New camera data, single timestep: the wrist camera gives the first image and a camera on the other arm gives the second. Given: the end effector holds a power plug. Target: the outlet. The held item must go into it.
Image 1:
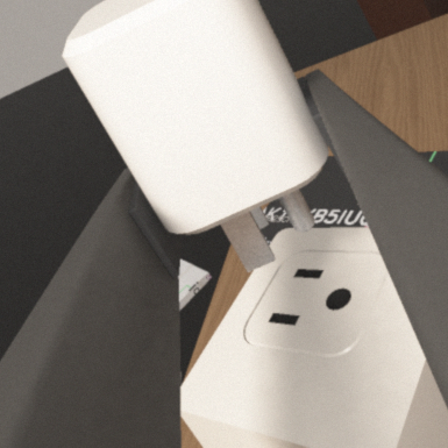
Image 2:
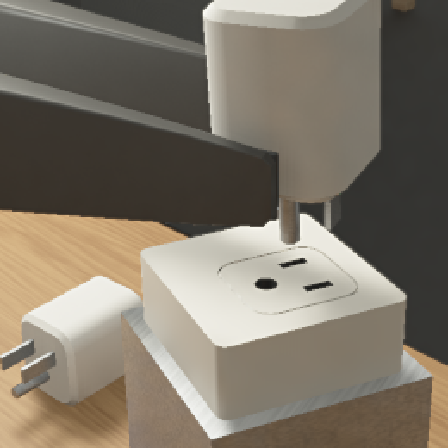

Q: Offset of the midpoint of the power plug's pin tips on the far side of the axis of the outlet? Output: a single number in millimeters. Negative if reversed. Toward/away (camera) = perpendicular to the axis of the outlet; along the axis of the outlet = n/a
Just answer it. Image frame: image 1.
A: 3.2

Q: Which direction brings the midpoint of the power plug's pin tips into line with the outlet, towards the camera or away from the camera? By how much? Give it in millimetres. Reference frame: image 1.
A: Towards, 3.2 mm

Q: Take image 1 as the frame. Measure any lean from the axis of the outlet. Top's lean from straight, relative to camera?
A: 2° toward the camera.

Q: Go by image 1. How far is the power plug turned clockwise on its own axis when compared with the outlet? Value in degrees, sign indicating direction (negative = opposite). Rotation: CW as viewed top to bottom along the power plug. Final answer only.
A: -37

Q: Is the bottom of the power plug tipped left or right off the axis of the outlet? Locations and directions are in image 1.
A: Left
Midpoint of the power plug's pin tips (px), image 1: [280, 237]
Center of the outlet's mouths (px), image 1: [315, 297]
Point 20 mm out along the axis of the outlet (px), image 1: [271, 225]
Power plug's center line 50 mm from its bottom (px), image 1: [172, 37]
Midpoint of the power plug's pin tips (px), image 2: [300, 229]
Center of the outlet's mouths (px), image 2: [287, 278]
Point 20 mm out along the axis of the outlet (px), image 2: [287, 207]
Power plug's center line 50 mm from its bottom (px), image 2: [293, 35]
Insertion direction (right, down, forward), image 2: [0.07, 0.91, 0.40]
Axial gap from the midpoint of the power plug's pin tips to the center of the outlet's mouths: 14.5 mm
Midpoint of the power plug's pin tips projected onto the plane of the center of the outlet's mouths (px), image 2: [299, 281]
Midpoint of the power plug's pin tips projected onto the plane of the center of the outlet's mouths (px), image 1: [311, 287]

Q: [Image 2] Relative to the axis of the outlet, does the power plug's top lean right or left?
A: Left

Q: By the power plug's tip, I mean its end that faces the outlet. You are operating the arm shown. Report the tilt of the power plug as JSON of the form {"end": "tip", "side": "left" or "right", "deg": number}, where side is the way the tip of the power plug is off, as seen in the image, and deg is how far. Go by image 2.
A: {"end": "tip", "side": "right", "deg": 2}
